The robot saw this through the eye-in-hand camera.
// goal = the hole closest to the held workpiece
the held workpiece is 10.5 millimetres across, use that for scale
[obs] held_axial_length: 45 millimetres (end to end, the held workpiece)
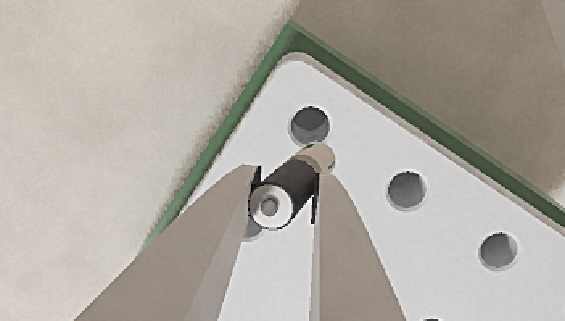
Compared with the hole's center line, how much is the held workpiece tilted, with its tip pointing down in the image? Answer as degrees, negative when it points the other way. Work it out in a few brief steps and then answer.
Tip at (317, 159)
30 mm back along its center line: (288, 188)
If it were straight, that would be at (321, 192)
The difference has a component of 3.0 px up in the image
At about 4.17 px/mm, that's 3.0 / 4.17 = 0.7 mm
Its tail end leans asin(0.7 / 30) = 1° that way, so its tip points down in the image
So: +1

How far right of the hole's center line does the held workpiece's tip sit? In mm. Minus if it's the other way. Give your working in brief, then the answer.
Tip at (317, 159), hole at (310, 126)
Gap along the axis ≈ 29.0 mm
Pushed straight in, it lands at (314, 137)
Its miss has a component of 4.3 px right
Scale that way ≈ 3.06 px/mm
Offset = 4.3 / 3.06 = 1.4 mm
So: +1.4

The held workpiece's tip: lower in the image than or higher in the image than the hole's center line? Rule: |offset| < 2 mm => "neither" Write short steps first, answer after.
Tip at (317, 159), hole at (310, 126)
Gap along the axis ≈ 29.0 mm
Pushed straight in, it lands at (314, 137)
Its miss has a component of 10.4 px down in the image
Scale that way ≈ 3.01 px/mm
Offset = 10.4 / 3.01 = 3.5 mm
So: Lower

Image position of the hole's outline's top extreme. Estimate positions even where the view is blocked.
(310, 107)

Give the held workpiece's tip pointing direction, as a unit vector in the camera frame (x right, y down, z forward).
[0.25, -0.20, 0.95]
